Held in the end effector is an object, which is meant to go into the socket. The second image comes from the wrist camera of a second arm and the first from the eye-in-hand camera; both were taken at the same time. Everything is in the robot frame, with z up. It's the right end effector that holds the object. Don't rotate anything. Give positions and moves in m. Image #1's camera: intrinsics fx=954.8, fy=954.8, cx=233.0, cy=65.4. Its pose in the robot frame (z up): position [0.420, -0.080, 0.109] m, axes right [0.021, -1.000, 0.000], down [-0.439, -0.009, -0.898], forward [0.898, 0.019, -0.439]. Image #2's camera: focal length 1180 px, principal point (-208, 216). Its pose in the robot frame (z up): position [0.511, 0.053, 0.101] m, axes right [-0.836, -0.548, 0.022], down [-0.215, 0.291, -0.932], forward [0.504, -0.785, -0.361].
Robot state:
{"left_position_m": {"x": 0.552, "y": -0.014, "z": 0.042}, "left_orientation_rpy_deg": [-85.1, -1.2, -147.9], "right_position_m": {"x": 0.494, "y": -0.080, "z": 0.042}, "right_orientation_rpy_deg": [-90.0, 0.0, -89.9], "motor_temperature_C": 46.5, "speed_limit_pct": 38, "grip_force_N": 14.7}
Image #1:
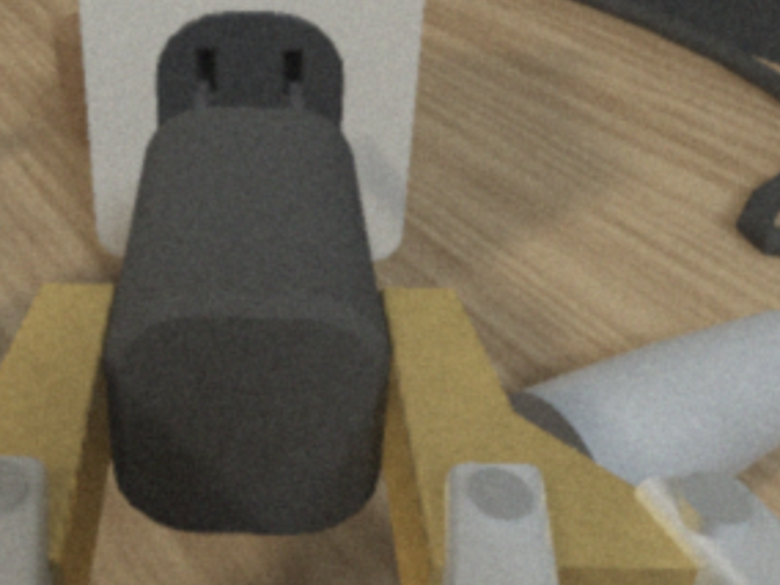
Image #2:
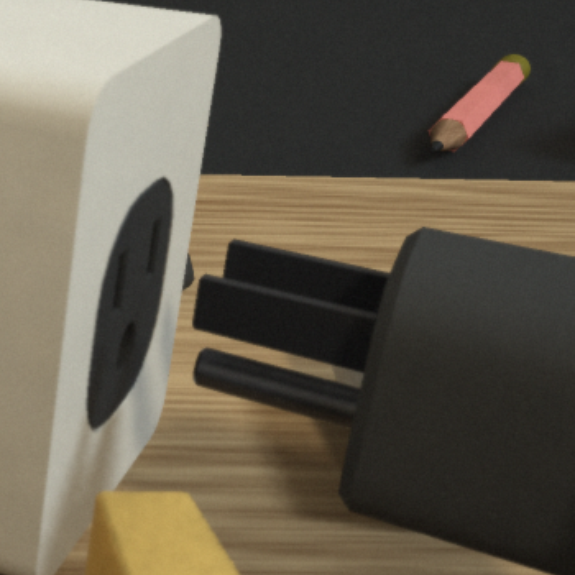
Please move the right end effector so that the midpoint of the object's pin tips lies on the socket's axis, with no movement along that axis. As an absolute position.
{"x": 0.494, "y": -0.080, "z": 0.042}
